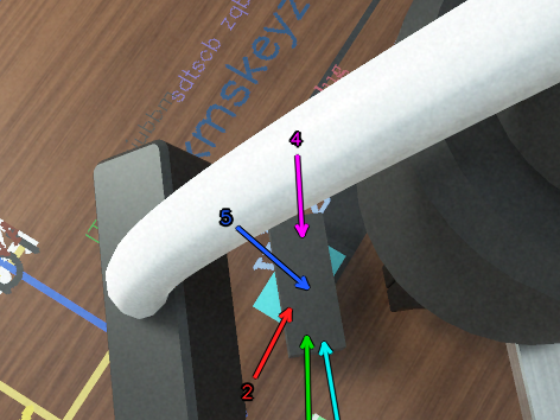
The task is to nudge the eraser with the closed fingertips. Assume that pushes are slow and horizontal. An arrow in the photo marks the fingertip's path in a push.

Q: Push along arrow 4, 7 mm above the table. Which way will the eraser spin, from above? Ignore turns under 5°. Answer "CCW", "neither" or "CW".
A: neither

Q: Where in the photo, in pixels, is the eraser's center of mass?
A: (305, 285)
